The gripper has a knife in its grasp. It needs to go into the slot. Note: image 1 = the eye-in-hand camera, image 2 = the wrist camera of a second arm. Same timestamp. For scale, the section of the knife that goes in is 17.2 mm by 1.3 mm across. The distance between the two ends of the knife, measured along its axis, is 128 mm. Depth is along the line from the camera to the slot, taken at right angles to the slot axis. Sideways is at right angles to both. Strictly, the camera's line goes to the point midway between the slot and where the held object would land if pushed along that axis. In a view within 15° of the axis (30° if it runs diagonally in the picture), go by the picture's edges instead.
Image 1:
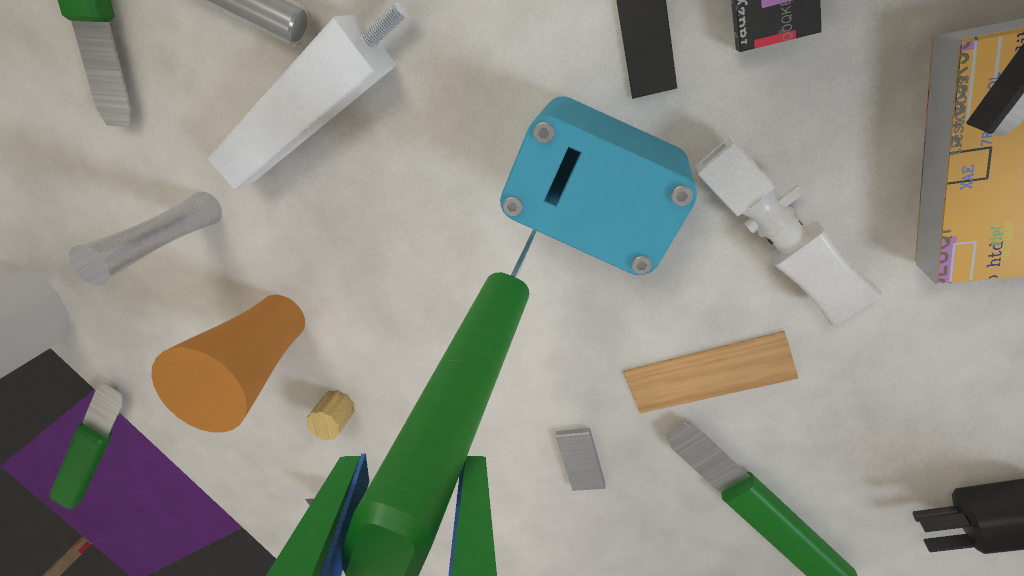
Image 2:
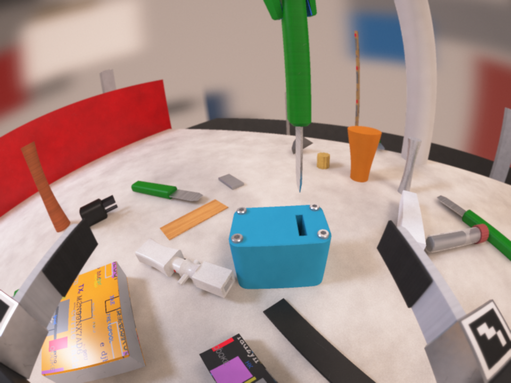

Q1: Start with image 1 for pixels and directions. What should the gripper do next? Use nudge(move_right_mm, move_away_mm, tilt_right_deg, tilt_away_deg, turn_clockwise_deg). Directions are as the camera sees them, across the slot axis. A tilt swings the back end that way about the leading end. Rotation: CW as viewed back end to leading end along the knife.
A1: nudge(0.9, -21.2, 0, 1, 2)
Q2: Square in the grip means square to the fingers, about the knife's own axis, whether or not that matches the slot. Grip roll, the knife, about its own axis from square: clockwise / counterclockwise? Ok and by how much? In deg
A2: clockwise, 20.1°
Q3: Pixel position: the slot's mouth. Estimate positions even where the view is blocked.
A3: (561, 177)
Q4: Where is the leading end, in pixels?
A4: (529, 244)
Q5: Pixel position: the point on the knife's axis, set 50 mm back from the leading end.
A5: (496, 313)
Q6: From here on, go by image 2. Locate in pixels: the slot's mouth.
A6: (301, 224)
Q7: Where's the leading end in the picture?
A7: (298, 188)
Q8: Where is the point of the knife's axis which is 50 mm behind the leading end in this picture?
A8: (298, 111)
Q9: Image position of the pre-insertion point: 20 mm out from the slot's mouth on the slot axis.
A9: (302, 196)
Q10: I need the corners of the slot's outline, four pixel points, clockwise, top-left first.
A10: (295, 214), (302, 214), (307, 235), (299, 235)
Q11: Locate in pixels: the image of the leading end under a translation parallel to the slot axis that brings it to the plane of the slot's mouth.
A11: (298, 205)
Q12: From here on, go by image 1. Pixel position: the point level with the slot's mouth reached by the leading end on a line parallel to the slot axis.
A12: (535, 230)
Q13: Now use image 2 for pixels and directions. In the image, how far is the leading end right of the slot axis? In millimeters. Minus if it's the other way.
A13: -3
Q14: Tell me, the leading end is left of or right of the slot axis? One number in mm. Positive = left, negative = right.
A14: +3
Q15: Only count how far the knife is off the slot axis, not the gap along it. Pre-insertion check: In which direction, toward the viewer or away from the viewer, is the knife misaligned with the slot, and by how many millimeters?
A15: Away from the viewer, 21 mm
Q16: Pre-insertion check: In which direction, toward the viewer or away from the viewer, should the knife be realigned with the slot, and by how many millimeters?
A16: Toward the viewer, 21 mm
